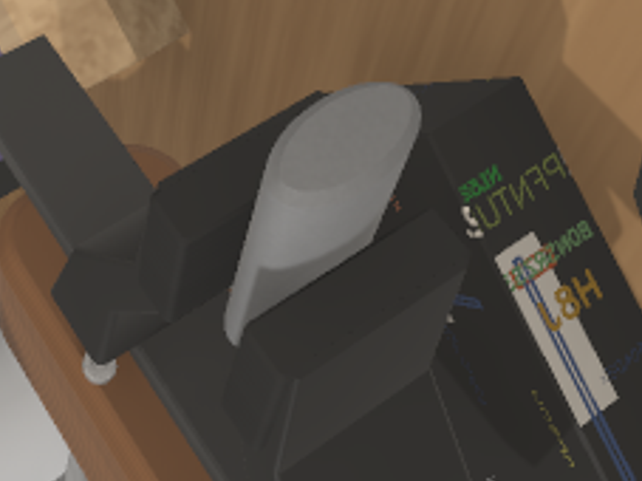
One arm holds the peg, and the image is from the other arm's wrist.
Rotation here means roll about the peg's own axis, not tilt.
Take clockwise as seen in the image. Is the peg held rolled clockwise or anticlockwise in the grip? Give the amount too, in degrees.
anticlockwise, 5°
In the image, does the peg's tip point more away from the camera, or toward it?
toward
